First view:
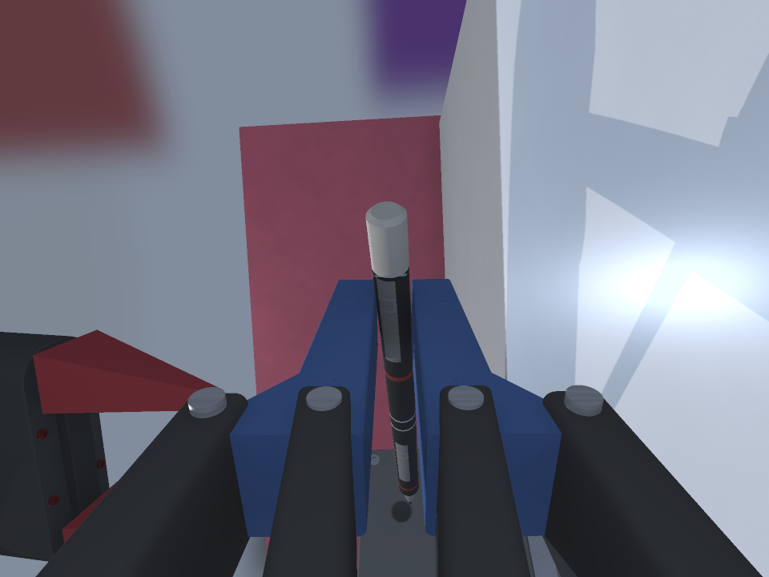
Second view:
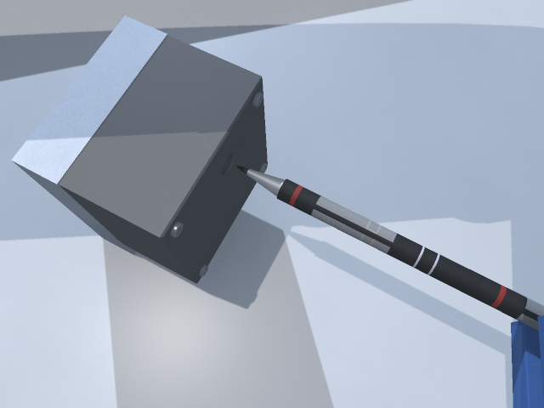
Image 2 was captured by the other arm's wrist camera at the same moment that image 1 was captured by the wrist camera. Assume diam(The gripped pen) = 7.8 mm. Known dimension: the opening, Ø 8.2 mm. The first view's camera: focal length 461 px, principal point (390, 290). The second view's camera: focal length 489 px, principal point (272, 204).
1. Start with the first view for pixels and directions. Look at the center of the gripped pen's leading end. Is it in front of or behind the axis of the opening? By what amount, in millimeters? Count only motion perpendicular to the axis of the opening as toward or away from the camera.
1.9 mm behind

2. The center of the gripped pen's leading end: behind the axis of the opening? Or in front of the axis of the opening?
Behind

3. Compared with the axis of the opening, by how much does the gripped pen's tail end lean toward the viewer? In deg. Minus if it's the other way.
1

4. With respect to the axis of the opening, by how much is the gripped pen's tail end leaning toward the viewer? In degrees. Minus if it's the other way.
1

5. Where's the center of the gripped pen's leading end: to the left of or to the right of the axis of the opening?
Right

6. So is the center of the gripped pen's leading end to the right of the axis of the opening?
Yes

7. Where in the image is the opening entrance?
(401, 510)

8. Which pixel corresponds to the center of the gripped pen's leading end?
(410, 503)

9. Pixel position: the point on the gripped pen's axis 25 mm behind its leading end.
(408, 478)

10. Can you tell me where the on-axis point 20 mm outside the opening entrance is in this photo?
(399, 491)

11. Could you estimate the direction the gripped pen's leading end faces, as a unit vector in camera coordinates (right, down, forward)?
[0.06, 0.70, 0.71]

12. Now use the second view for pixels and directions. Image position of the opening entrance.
(228, 164)

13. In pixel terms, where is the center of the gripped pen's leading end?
(237, 166)

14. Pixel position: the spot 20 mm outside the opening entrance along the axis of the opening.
(279, 188)

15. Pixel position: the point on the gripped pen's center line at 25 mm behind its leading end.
(299, 197)

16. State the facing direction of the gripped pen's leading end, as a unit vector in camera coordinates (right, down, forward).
[-0.88, -0.45, 0.19]

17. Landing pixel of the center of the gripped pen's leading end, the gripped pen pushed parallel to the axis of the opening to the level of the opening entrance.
(232, 164)

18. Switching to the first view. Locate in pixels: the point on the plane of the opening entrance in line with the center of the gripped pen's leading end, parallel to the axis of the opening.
(410, 504)

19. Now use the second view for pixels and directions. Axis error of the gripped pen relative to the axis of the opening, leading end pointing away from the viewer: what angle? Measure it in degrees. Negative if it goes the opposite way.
0
